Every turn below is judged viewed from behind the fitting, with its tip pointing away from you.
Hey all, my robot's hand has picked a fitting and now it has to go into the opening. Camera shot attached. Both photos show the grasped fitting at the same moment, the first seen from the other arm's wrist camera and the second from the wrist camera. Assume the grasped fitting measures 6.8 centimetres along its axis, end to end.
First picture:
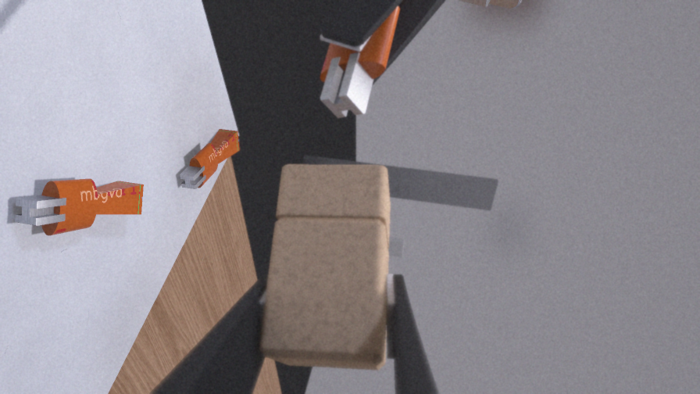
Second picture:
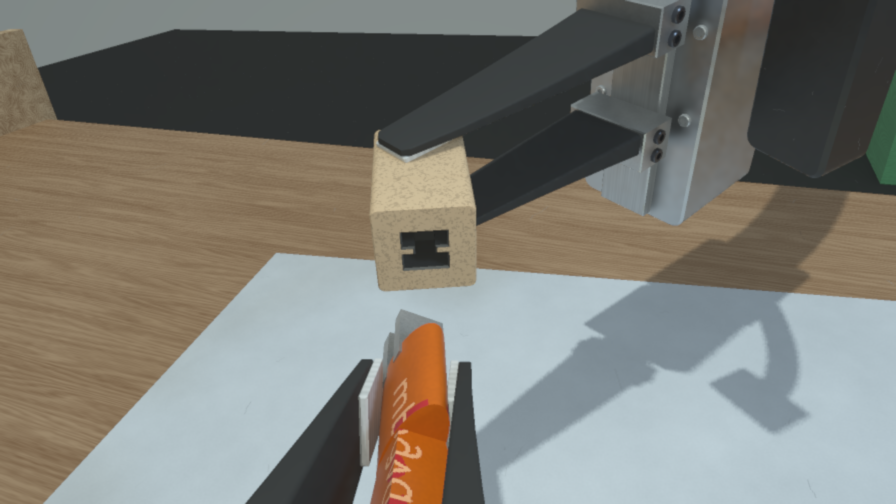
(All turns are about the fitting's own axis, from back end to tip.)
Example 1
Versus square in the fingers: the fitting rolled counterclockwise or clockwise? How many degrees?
clockwise, 24.3 degrees
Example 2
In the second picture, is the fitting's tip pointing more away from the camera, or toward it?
away
